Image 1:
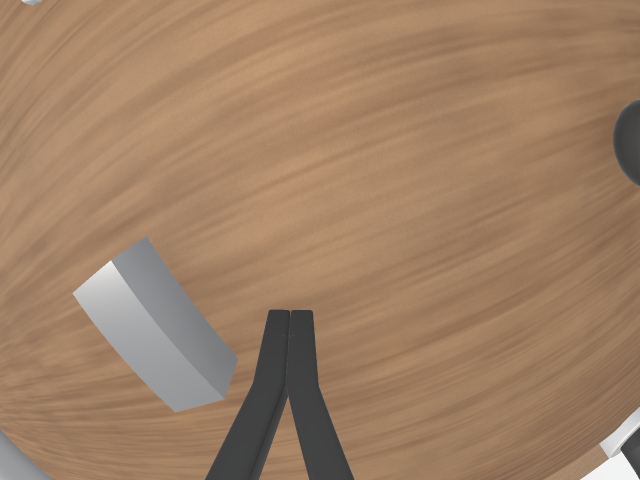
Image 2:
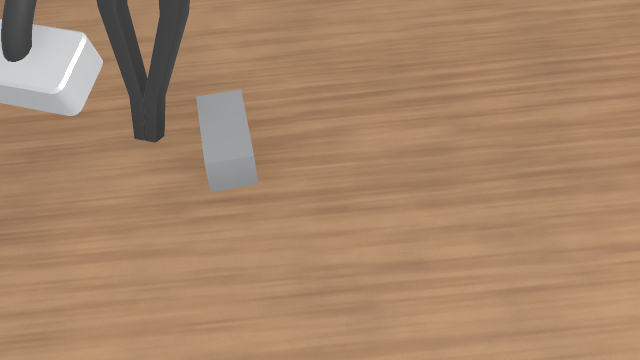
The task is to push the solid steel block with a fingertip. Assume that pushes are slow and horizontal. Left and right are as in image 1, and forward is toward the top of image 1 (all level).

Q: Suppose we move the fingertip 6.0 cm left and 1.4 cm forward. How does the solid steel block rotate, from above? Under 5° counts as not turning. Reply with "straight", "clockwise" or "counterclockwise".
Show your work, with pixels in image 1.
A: The push goes from (291, 320) to (138, 281).
In image 1, it goes mostly left.
The center of mass is at (157, 331). Projected to the push's height, it's at (164, 321).
The push's line passes above the center of mass.
Pushing left, above the center of mass, turns it counterclockwise.
Answer: counterclockwise

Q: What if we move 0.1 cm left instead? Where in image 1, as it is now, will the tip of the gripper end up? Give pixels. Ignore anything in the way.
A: (287, 320)
